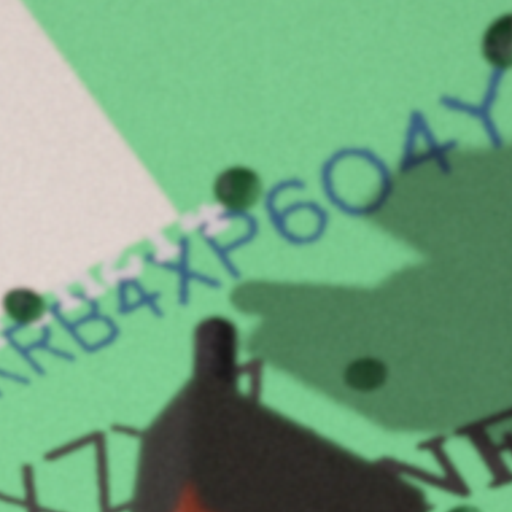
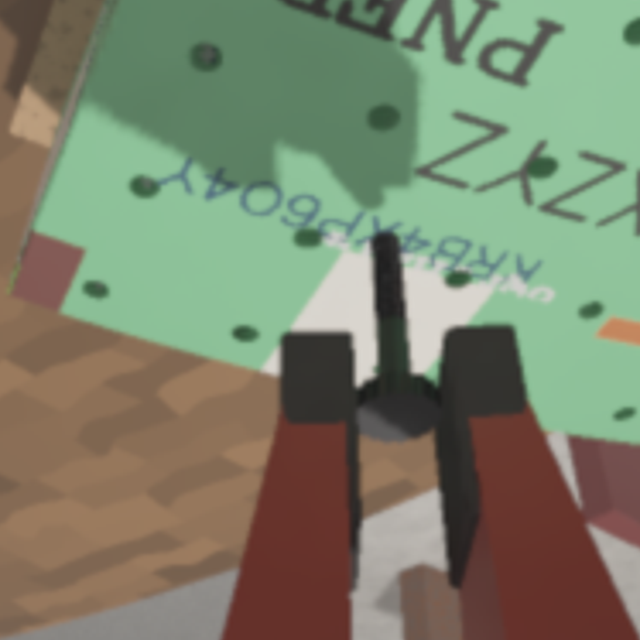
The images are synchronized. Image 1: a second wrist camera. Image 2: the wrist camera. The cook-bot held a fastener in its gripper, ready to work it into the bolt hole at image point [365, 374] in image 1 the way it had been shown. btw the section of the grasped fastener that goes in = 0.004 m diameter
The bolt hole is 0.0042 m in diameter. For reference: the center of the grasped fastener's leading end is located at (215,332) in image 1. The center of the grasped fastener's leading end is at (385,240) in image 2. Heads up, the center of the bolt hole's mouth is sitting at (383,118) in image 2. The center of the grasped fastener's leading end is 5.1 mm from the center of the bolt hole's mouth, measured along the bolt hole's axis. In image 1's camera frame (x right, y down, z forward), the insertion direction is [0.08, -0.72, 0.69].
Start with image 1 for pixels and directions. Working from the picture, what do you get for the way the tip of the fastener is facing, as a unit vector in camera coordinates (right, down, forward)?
[0.04, -0.73, 0.68]

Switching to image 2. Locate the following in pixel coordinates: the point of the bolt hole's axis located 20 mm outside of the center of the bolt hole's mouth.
(395,236)

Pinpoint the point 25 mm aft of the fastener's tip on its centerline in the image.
(396,394)

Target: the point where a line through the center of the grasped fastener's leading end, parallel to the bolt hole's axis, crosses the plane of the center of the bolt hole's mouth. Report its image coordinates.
(382,212)

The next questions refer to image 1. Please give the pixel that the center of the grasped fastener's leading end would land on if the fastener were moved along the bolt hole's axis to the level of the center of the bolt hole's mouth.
(218,296)

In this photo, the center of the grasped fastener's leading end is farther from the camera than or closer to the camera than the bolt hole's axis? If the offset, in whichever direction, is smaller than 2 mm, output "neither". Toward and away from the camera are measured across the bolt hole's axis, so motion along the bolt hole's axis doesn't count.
closer

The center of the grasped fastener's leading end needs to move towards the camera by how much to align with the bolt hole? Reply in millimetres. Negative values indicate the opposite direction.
-9

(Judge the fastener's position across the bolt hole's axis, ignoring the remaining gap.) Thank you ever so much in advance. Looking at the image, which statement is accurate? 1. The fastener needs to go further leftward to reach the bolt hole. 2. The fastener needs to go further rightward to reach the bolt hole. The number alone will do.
2

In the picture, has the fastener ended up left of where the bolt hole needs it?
Yes

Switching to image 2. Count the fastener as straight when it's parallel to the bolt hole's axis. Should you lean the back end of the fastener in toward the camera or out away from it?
away
